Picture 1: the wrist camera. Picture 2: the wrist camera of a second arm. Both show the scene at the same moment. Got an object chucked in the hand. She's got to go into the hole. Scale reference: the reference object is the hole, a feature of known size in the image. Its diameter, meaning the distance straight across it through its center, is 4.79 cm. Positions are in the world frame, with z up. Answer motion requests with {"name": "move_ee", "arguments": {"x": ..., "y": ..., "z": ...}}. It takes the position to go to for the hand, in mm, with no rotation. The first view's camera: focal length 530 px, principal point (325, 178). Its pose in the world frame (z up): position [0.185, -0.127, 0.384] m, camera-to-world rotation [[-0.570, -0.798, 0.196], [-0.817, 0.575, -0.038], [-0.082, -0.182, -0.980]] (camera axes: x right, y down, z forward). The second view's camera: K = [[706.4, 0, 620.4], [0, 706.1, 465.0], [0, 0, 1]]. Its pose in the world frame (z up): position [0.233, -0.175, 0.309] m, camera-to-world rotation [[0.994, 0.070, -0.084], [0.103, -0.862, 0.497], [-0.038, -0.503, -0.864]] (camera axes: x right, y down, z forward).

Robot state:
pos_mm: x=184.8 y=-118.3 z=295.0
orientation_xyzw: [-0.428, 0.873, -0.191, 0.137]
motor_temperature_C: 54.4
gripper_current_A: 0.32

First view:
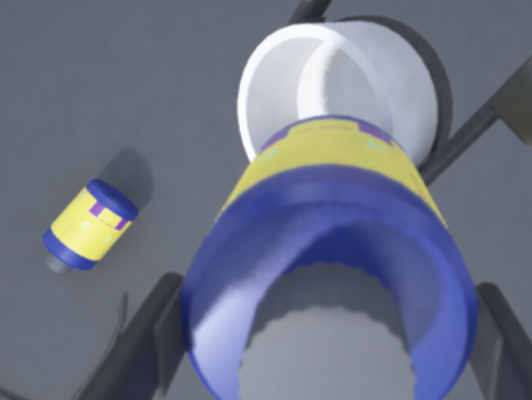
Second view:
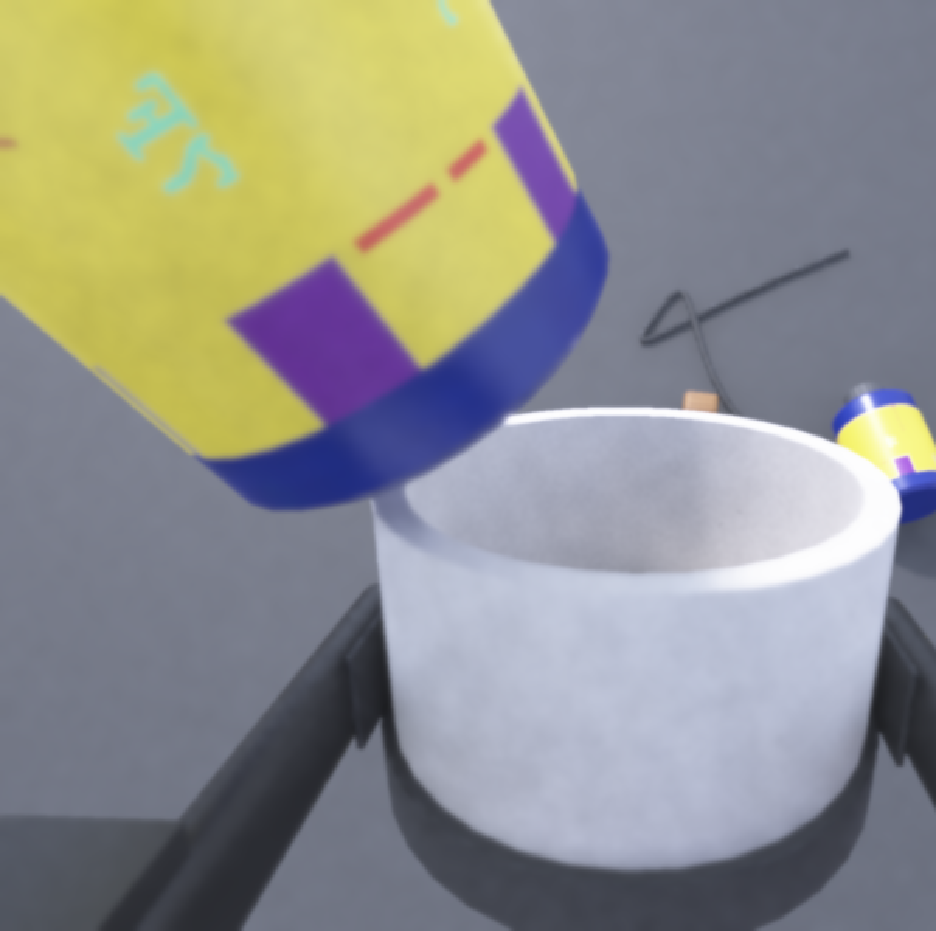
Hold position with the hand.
{"name": "move_ee", "arguments": {"x": 184.8, "y": -118.3, "z": 295.0}}
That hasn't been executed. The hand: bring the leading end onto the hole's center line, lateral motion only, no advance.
{"name": "move_ee", "arguments": {"x": 207.1, "y": -117.6, "z": 295.1}}
